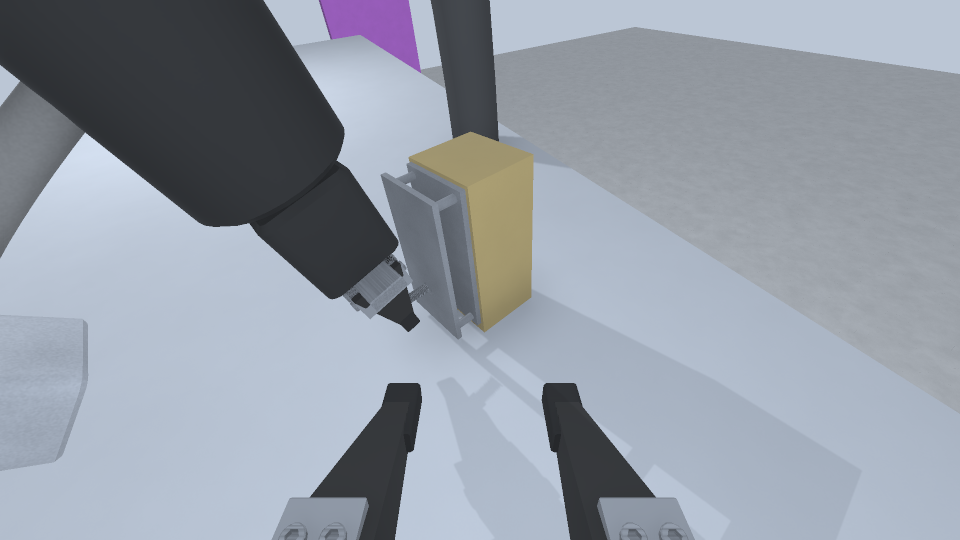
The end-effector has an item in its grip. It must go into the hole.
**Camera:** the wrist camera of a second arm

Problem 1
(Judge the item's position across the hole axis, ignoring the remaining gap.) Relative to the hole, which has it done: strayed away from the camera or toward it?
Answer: toward
